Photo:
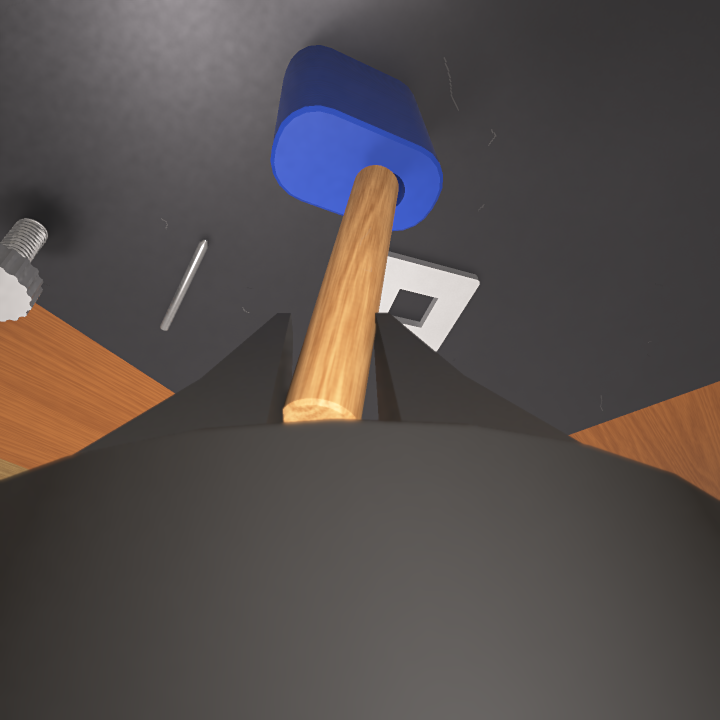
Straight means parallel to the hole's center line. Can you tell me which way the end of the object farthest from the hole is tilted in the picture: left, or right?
Left
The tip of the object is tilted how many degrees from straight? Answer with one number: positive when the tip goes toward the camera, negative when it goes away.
-4°
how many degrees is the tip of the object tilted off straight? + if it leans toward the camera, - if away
-4°
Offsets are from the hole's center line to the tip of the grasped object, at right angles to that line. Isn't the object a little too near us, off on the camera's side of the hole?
Yes
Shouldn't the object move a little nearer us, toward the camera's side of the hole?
No
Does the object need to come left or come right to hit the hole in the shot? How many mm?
Right, 2 mm
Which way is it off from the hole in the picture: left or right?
Left
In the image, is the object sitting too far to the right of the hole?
No
